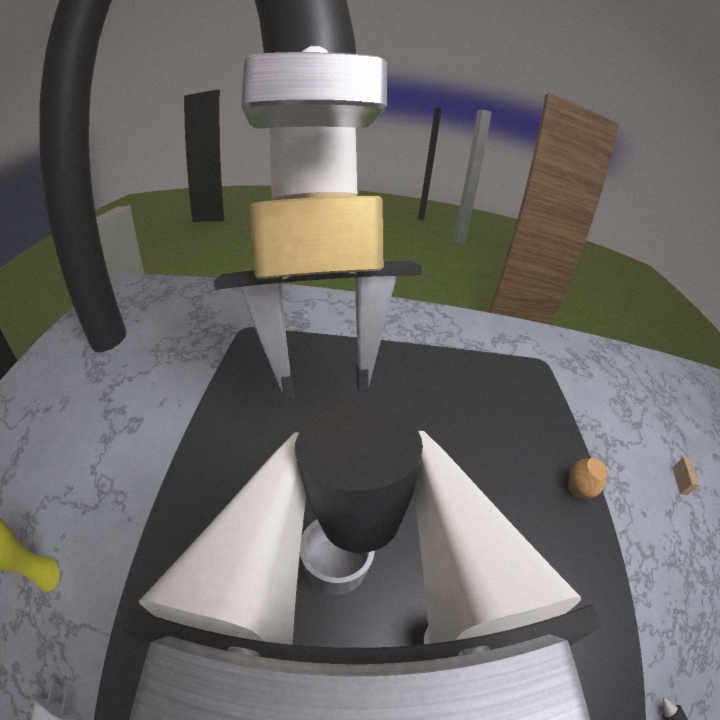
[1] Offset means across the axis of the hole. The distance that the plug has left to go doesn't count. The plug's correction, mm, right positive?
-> -7.8 mm
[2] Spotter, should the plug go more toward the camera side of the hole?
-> No
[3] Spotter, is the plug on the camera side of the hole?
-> Yes
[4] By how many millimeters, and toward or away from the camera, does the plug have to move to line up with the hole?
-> 7.0 mm away from the camera.
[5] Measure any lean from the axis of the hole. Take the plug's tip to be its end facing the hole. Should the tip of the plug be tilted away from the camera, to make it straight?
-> Yes
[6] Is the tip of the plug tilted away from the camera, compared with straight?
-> No
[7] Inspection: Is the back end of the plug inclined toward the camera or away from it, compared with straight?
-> The back end is inclined 13° away from the camera.
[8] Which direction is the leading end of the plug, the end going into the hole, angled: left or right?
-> right
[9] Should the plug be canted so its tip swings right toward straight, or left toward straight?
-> Left
